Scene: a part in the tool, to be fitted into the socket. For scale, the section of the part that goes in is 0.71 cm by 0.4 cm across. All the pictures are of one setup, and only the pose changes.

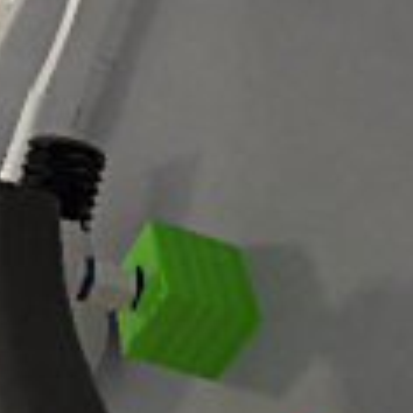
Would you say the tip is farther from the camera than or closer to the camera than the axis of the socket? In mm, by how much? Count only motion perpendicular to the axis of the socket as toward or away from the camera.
closer, 1.1 mm
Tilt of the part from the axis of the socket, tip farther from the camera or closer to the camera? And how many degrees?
closer, 2 degrees

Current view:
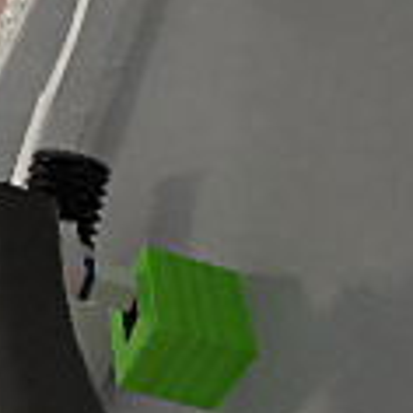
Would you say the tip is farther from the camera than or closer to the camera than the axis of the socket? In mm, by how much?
farther, 1.8 mm
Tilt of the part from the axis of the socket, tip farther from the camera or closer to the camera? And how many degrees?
0 degrees

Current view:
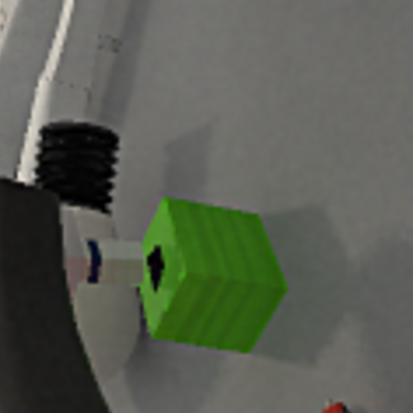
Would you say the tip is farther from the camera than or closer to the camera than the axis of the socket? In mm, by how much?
farther, 1.6 mm
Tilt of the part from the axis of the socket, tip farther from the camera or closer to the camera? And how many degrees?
closer, 1 degree

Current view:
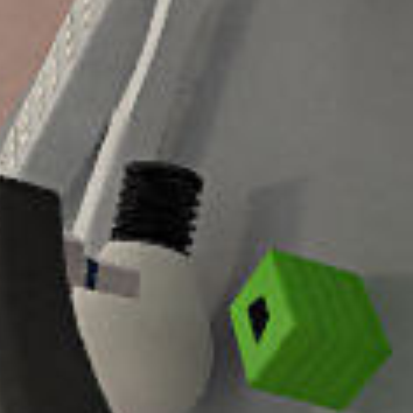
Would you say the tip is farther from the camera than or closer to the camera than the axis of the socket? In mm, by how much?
farther, 3.8 mm
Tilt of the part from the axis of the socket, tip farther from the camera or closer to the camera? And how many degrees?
0 degrees

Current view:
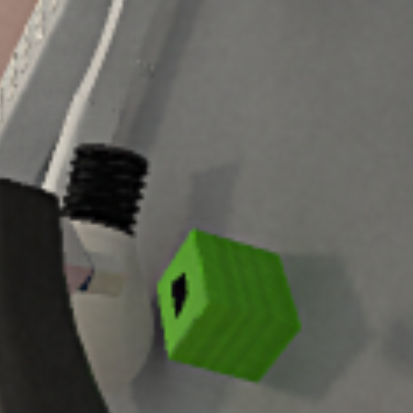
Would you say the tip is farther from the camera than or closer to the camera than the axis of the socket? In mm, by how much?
0.0 mm
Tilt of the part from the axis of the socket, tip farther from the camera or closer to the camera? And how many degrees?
farther, 21 degrees

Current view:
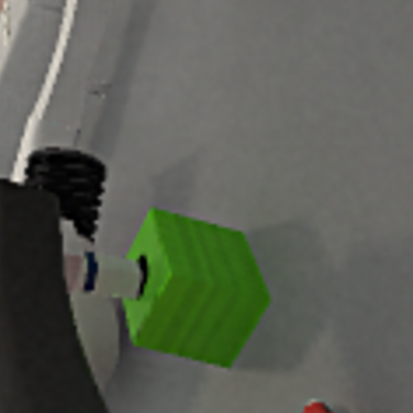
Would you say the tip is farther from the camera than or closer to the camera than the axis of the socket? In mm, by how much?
farther, 0.9 mm
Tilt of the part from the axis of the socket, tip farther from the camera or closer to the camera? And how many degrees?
closer, 1 degree

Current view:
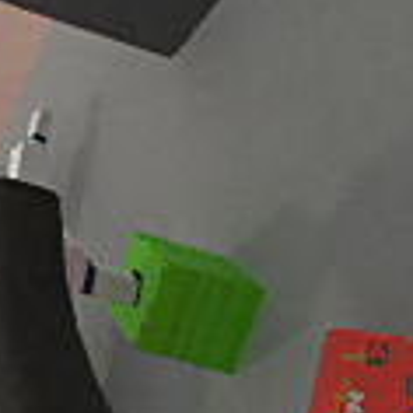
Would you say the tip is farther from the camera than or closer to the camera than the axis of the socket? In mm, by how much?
farther, 0.1 mm
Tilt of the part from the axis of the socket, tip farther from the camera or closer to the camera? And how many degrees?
0 degrees

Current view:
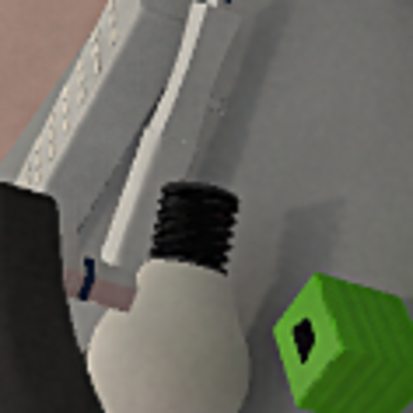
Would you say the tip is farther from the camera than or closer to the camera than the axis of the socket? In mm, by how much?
0.0 mm
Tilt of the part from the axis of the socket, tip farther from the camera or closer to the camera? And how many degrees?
0 degrees
